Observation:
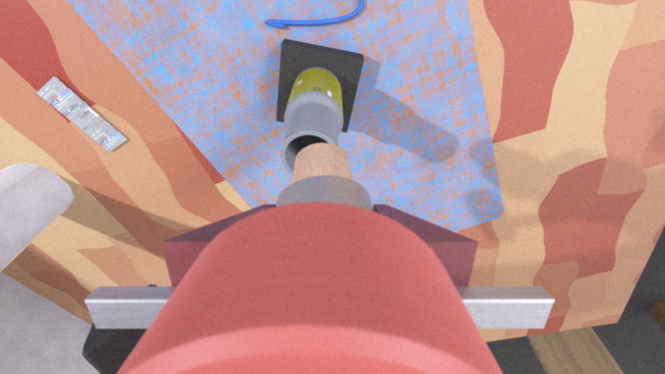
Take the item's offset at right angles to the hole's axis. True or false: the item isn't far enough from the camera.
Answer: True
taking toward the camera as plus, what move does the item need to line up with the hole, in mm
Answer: -16.9 mm
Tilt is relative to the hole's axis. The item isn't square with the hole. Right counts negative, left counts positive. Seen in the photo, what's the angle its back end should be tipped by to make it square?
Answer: 5°
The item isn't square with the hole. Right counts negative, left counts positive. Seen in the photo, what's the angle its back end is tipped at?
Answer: -5°
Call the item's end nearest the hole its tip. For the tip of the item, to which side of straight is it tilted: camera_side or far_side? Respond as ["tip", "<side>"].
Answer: ["tip", "camera_side"]
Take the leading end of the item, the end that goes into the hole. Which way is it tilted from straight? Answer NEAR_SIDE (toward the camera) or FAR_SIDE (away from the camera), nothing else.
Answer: NEAR_SIDE
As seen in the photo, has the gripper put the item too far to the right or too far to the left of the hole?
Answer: It has put it too far to the right.
